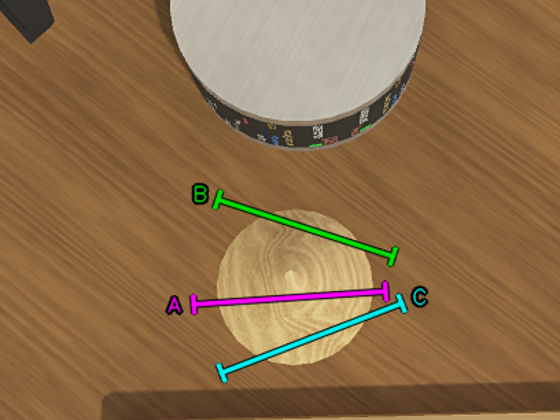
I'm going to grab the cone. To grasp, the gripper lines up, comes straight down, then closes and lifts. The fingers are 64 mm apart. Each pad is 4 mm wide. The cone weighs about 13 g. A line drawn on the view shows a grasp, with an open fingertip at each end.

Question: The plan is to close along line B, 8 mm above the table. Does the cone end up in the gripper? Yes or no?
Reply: No
